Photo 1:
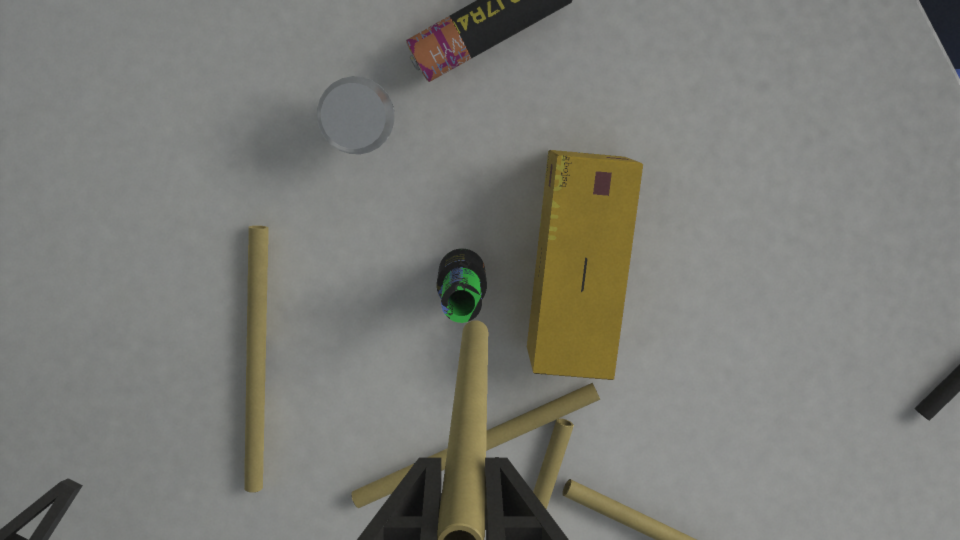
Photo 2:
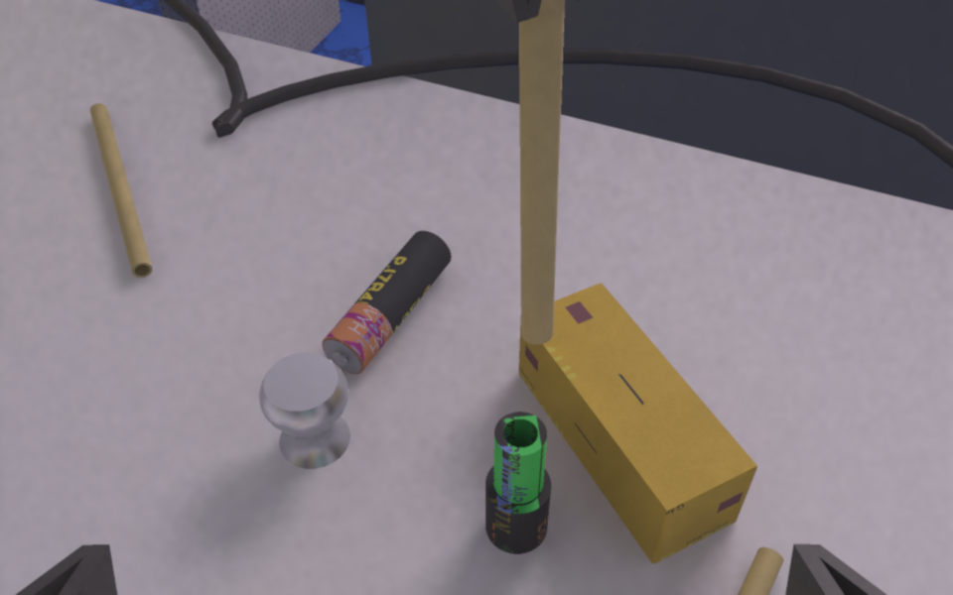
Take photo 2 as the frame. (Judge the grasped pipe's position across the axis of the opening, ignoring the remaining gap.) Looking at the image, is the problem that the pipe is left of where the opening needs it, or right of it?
It's right of it.

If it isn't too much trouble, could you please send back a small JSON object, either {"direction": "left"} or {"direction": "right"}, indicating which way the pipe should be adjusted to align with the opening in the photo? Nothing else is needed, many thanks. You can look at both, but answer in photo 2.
{"direction": "left"}

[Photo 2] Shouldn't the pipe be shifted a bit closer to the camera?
Yes

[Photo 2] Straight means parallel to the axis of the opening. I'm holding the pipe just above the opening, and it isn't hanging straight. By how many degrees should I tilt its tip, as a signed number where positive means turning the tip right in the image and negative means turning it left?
-2°

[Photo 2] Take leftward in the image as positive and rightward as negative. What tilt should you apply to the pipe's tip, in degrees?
2°

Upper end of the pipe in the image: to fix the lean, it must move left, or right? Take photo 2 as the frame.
right
